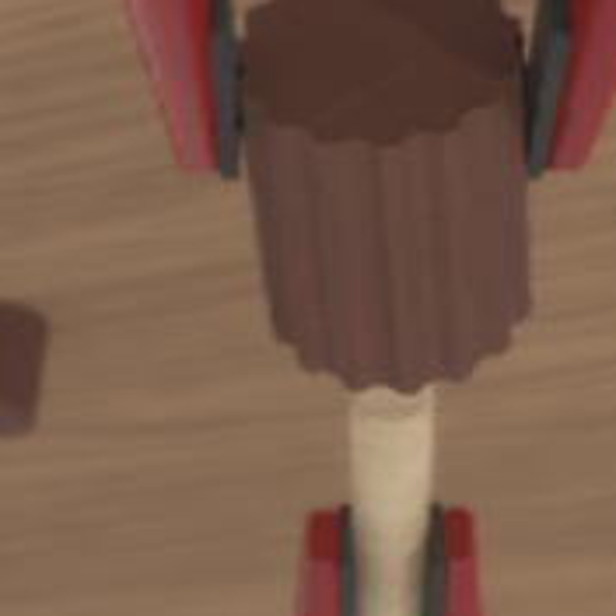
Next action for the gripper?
Swing the held knob's rear end 4° to the right and 6° toward the viewer, pivoting on its leading end. Shift the held knob 6.3 mm away from the viewer. Then guide it straight on.
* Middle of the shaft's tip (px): [392, 393]
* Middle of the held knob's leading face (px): [398, 293]
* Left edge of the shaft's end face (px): [357, 392]
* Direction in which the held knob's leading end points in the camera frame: [0.05, 0.71, 0.70]
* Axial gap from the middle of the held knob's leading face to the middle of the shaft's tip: 21.9 mm
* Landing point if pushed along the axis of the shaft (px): [395, 458]
